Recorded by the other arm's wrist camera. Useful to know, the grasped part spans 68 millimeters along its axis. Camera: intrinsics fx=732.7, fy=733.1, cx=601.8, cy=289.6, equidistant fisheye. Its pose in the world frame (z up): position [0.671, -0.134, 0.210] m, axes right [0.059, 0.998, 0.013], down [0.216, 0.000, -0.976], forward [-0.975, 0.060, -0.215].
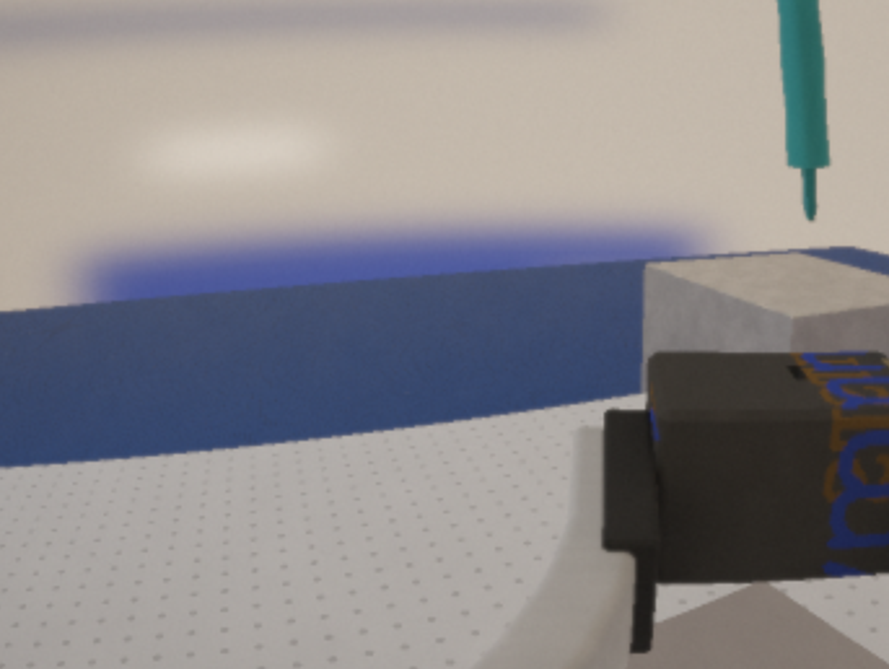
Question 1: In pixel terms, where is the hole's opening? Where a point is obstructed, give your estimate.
(797, 372)

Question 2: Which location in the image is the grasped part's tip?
(810, 219)

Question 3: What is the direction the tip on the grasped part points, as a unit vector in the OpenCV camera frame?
[0.08, 0.97, 0.24]

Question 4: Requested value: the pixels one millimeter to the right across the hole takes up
7.7

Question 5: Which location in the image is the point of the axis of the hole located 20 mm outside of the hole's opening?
(808, 215)

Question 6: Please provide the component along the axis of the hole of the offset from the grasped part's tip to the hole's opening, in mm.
19 mm

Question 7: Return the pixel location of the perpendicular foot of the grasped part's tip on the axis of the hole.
(808, 226)

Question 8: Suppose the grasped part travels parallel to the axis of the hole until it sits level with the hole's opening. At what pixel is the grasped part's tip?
(800, 354)

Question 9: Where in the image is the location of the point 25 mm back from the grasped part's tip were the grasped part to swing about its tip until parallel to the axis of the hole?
(816, 30)

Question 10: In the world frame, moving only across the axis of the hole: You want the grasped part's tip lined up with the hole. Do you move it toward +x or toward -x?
+x

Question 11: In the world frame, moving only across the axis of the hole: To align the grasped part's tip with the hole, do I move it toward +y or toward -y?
-y

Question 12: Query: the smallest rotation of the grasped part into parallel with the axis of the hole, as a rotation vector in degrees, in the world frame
[-5, 0, 0]

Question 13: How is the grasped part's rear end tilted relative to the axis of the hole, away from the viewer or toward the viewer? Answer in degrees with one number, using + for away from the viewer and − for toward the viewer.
-2

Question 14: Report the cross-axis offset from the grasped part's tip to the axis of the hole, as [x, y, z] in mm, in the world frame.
[7.1, -2.8, -0.1]

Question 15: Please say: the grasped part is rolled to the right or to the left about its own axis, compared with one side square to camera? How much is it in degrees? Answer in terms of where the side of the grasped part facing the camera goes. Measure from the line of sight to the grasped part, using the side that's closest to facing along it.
Can't tell exactly from this view: probably between 20° left and 13° right. A closer look or another angle would help.

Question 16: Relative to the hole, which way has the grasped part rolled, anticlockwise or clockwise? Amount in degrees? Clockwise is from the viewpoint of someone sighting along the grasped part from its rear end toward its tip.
Unclear from this view: probably between 27° clockwise and 6° anticlockwise. A closer look or another angle would help.

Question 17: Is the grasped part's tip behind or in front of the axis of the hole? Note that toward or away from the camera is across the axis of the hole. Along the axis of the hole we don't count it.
Behind

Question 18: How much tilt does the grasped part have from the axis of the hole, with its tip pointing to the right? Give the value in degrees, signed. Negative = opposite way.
5
